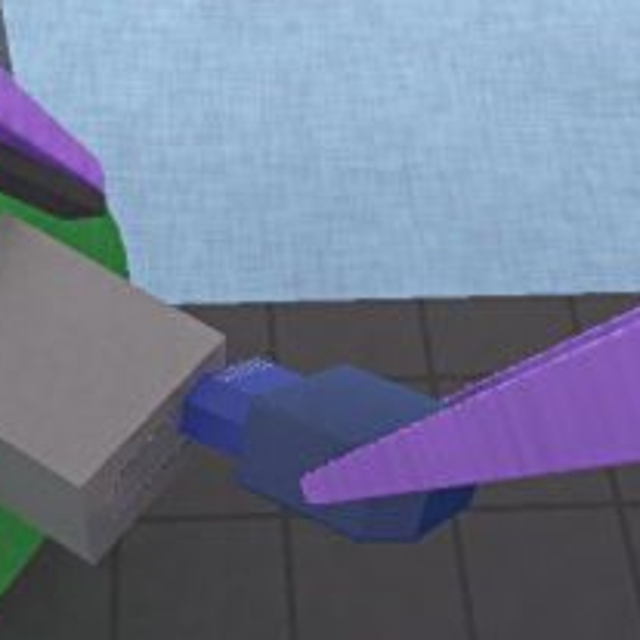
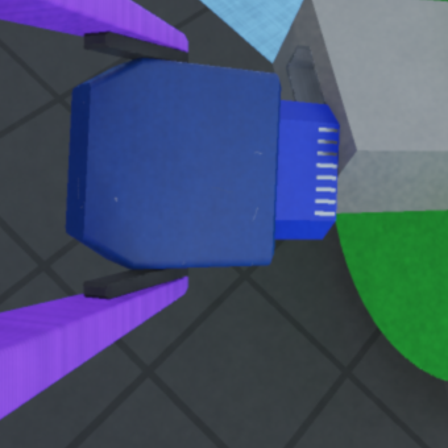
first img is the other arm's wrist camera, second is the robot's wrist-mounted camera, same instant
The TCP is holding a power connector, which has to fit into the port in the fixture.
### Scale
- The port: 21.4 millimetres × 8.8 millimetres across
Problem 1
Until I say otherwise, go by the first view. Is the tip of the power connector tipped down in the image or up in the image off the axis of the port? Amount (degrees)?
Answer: Down, 6°
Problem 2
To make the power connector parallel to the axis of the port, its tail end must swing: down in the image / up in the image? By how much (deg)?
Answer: Down, 6°
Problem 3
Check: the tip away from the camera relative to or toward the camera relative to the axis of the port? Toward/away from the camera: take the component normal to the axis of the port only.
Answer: Away
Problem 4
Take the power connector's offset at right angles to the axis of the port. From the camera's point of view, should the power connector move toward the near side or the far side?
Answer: Toward the near side.
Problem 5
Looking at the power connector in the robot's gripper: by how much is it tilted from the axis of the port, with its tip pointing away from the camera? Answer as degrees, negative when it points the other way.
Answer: 6
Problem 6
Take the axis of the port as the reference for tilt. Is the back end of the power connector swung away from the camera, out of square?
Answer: No
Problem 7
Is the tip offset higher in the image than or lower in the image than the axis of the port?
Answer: Higher
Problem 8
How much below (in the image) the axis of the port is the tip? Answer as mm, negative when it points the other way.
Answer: -12.3
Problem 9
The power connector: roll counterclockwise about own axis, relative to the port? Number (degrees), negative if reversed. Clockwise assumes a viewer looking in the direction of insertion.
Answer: -32
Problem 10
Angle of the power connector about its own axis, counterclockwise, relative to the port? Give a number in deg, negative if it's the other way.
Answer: -32
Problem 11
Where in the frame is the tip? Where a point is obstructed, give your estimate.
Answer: [222, 391]
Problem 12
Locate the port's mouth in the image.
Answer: [158, 451]
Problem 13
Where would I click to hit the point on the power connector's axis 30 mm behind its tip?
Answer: [398, 467]
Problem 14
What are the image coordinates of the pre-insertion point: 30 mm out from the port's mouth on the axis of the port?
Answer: [331, 557]
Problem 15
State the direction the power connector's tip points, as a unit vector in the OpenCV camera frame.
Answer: [-0.82, -0.40, 0.40]
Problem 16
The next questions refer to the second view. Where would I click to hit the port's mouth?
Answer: [309, 101]
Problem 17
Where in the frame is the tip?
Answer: [323, 171]
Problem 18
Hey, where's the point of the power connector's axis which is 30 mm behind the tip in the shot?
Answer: [140, 163]
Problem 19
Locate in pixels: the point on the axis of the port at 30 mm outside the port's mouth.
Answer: [130, 95]
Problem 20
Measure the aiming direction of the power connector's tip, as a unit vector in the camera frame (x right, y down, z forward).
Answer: [0.87, 0.05, 0.48]
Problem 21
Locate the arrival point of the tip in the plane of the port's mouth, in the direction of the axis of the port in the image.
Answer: [329, 171]
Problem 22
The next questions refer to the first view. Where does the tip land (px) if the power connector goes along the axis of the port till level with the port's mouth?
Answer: [217, 388]
